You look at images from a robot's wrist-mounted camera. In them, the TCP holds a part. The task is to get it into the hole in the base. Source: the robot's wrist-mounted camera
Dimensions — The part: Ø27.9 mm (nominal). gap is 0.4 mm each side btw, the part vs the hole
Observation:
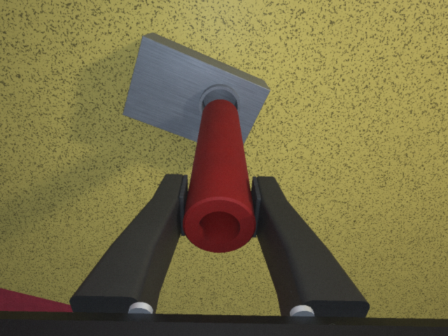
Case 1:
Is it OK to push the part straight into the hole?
Not yet. Shift the part 4.0 mm closer to the camera. Then slide it straight in.
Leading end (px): (220,117)
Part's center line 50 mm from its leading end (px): (219,145)
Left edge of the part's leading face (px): (201,117)
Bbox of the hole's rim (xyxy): [201, 89, 237, 124]
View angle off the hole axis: 17 deg
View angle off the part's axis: 20 deg
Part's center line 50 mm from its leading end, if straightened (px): (220,145)
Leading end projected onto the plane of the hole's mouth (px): (220,112)
